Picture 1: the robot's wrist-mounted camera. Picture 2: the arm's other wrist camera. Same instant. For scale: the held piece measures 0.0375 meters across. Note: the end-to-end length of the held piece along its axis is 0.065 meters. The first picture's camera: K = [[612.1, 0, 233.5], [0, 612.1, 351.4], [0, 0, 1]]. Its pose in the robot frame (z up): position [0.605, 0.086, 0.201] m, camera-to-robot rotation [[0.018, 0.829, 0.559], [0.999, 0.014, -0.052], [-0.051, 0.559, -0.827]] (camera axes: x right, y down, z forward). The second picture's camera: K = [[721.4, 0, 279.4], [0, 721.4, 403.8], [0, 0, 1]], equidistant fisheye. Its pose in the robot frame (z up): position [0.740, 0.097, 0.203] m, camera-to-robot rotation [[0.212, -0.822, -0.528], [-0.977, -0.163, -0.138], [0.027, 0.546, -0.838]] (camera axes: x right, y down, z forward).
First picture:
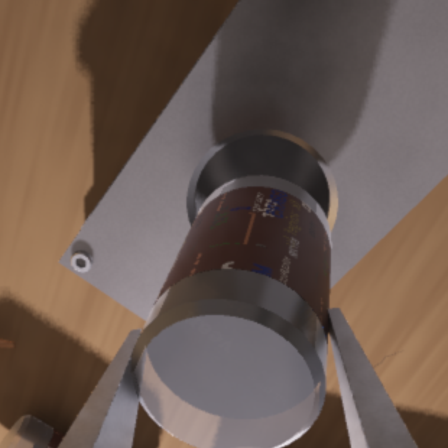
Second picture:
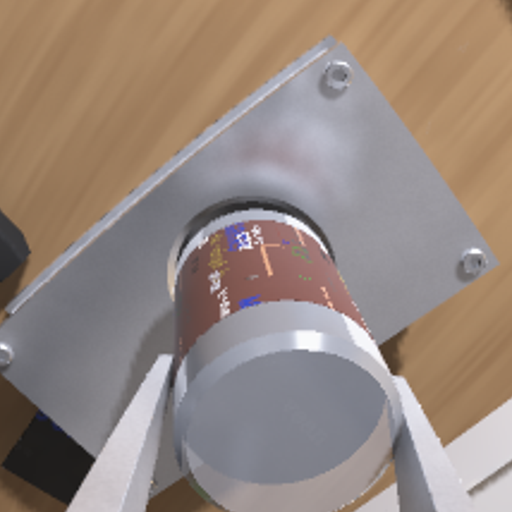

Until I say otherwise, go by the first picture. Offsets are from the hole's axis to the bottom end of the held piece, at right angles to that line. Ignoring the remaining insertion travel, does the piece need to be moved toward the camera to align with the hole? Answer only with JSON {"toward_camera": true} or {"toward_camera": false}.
{"toward_camera": true}

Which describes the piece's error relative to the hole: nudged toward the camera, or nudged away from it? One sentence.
It's nudged away from the camera.
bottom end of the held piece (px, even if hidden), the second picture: (253, 282)
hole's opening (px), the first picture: (261, 207)
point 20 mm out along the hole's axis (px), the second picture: (251, 310)
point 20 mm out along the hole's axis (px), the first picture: (260, 234)
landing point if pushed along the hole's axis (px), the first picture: (262, 221)
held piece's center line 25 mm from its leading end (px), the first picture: (250, 285)

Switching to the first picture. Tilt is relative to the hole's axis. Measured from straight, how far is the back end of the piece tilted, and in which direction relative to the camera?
2°, away from the camera

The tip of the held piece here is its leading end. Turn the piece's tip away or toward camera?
away
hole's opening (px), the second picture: (251, 277)
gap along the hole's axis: 13.5 mm

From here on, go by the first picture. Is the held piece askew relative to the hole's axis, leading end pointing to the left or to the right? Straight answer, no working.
right
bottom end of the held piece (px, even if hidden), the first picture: (262, 239)
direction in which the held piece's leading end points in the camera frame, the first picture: [0.14, -0.58, 0.80]
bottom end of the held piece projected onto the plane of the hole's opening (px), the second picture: (253, 261)
